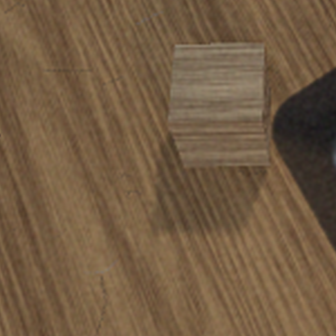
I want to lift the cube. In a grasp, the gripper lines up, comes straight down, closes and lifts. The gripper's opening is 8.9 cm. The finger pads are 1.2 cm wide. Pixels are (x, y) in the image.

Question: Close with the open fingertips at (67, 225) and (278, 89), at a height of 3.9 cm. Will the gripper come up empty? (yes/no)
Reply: yes
